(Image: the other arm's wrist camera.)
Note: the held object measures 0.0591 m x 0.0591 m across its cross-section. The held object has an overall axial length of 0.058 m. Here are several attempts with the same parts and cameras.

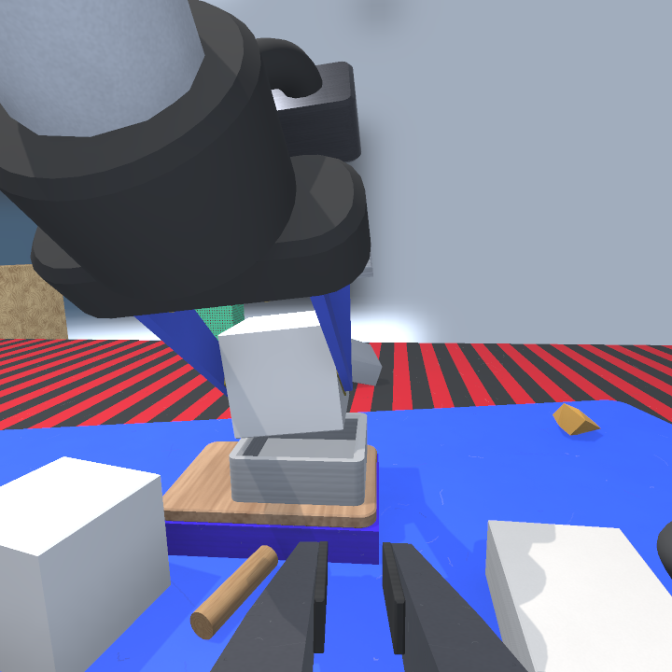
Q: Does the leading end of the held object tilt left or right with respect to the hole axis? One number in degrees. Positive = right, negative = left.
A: 6

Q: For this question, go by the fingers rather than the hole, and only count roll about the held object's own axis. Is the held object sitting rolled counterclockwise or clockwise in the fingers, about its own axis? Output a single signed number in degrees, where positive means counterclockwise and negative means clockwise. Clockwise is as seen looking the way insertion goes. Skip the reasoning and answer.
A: 0

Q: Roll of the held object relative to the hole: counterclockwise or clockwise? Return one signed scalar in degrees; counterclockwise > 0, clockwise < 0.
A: 0

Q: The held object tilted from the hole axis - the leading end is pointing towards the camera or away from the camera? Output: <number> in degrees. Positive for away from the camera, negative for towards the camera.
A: -1

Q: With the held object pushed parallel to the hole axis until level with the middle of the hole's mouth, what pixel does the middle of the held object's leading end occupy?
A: (298, 429)

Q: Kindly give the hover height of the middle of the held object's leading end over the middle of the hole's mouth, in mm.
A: 9.1

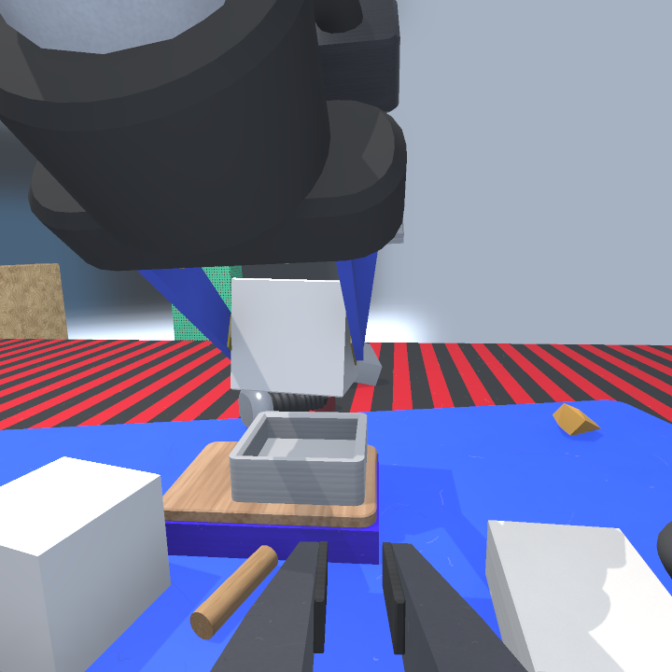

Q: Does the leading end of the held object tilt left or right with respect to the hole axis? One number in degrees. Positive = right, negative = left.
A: -3

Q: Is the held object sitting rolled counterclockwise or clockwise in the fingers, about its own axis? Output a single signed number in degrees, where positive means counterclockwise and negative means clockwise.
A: -5

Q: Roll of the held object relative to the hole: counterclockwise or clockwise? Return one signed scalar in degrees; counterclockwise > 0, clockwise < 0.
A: -5

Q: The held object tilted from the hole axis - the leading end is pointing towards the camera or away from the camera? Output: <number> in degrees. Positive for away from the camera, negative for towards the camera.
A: -5

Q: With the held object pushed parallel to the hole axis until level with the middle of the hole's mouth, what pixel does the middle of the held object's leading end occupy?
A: (301, 434)

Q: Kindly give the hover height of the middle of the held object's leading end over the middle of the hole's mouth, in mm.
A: 31.4

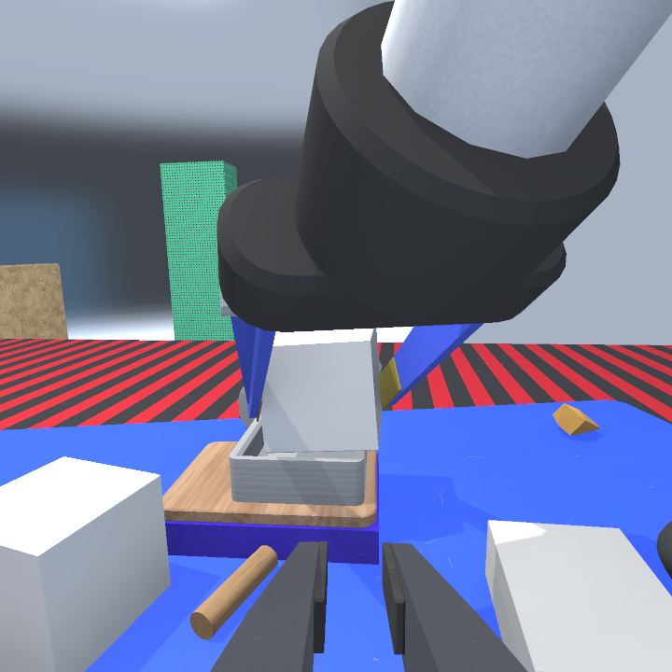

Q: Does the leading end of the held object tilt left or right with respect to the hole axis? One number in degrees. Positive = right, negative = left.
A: 4

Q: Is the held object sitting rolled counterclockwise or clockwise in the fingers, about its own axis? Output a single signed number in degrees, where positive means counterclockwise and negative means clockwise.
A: -22

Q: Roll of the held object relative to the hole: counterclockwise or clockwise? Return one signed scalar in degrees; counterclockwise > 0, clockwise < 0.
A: -2

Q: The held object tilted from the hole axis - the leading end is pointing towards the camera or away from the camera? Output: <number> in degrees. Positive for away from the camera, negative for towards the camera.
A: -1

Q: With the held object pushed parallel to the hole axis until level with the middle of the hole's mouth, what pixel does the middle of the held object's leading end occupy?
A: (329, 436)

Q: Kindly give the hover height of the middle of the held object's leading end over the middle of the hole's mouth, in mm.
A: 3.7

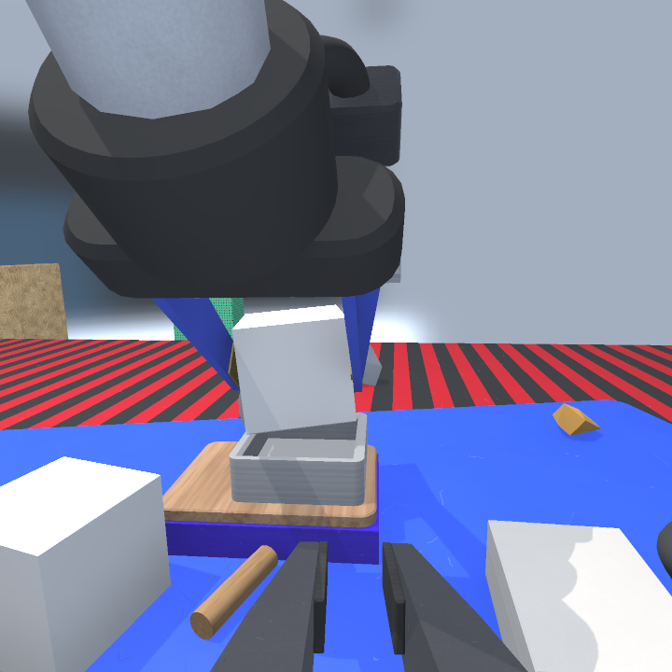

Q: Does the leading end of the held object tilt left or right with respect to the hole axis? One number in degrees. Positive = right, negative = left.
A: 4

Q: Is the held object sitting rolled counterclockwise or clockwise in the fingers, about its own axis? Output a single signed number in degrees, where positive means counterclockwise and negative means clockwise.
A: 10

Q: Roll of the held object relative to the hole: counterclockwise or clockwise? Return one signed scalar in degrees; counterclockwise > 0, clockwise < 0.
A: 10

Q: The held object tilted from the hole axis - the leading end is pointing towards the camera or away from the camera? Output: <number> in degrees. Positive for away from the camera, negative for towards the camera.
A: -1

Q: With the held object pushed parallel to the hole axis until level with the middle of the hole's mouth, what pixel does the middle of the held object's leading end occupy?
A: (301, 428)

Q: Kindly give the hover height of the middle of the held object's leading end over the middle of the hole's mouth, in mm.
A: 11.6

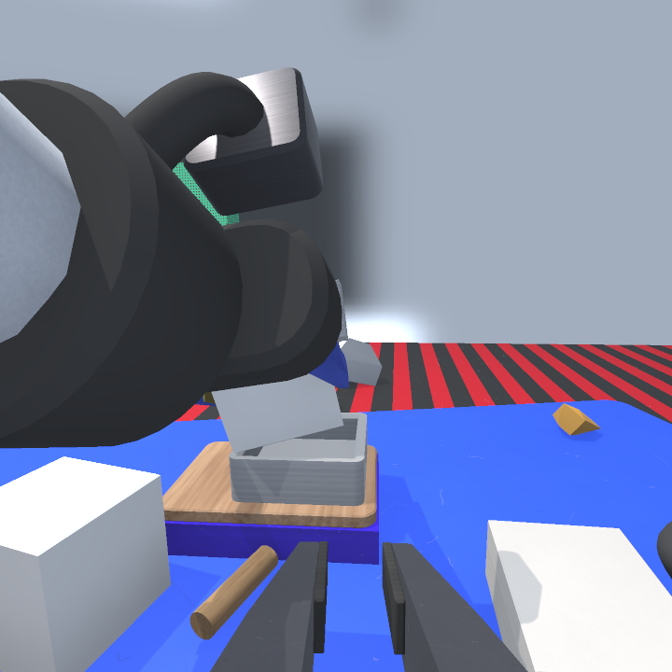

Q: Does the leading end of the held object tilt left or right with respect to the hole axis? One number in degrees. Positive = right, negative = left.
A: 12

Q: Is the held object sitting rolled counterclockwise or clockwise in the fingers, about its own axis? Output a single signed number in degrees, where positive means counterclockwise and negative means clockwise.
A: 12

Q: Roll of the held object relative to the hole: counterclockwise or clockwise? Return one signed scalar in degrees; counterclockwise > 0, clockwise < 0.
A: 12

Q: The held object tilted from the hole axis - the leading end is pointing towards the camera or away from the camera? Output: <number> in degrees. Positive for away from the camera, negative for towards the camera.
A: 12

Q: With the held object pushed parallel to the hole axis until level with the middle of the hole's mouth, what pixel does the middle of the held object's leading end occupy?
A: (287, 433)

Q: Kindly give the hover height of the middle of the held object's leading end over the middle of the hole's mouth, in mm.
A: 14.1

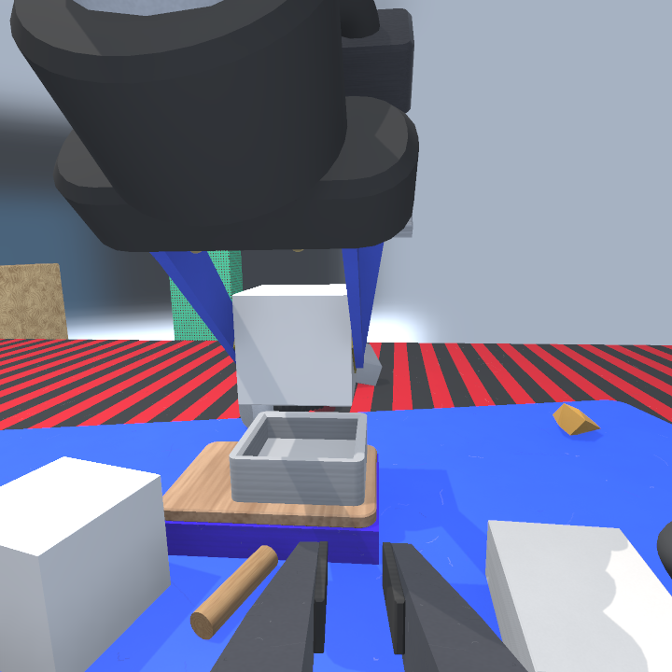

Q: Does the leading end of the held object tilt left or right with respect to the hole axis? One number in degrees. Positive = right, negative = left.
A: 0

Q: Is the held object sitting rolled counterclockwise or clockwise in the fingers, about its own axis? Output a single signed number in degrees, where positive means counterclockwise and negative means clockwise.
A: 0

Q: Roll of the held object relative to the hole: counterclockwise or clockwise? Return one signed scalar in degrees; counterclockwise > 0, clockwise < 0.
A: 0

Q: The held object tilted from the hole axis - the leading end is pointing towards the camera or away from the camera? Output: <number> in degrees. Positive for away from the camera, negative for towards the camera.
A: 0

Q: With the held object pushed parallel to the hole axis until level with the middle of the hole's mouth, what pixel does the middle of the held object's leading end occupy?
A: (304, 433)

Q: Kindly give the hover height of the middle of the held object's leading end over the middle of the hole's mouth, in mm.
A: 27.0

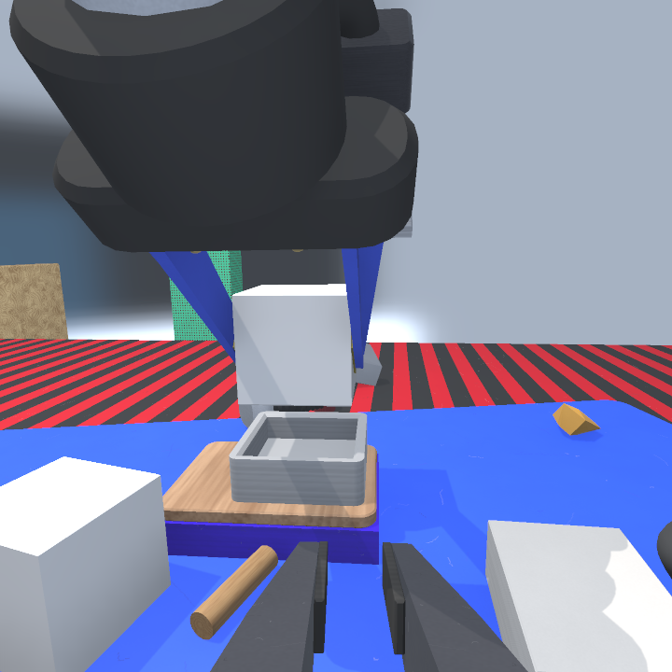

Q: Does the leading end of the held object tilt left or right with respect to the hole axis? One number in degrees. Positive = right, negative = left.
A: 0

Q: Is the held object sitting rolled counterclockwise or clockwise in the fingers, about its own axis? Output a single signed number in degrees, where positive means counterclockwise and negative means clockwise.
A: 0

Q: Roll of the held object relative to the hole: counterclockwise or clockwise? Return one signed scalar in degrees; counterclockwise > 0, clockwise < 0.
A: 0

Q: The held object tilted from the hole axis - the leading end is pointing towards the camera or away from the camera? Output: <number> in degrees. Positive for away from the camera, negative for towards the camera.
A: 0

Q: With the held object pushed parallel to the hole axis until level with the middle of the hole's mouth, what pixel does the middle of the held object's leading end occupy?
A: (304, 433)

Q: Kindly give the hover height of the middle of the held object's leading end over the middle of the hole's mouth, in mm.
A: 27.0

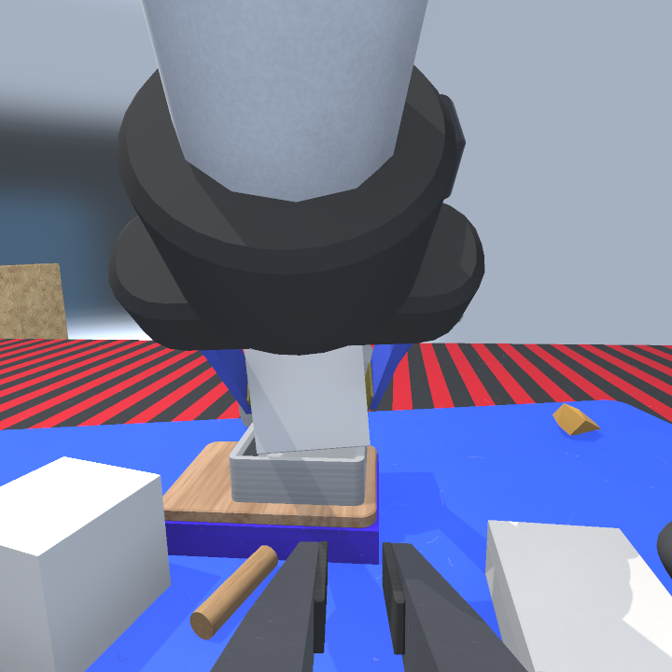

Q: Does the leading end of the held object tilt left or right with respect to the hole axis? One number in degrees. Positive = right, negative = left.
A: 4

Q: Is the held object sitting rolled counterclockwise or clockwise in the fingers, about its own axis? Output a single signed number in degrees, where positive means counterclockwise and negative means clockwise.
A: -4

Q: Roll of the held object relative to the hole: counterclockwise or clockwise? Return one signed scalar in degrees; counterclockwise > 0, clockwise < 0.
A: 4

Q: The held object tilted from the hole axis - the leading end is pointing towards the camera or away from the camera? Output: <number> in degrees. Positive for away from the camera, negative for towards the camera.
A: -2

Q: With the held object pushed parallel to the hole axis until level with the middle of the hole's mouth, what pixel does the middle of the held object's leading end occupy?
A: (317, 434)

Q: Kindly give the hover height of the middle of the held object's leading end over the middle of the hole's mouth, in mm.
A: 2.8
